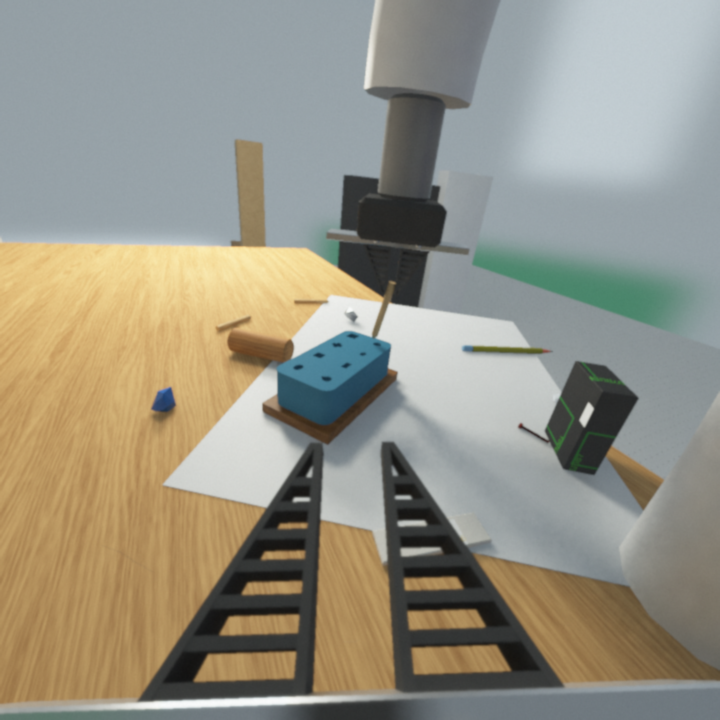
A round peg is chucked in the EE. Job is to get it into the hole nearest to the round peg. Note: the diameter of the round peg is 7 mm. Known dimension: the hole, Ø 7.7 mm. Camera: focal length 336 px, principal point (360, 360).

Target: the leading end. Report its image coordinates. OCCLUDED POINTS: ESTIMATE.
(373, 338)
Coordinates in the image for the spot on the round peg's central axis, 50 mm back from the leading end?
(389, 291)
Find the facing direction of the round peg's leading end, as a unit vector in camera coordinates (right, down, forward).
[-0.28, 0.84, 0.46]
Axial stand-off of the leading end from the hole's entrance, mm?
5.7 mm
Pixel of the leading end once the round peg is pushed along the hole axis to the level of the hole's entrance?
(372, 343)
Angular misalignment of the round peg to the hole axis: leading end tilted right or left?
left
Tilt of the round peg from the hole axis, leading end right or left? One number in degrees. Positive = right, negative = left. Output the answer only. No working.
-10.9
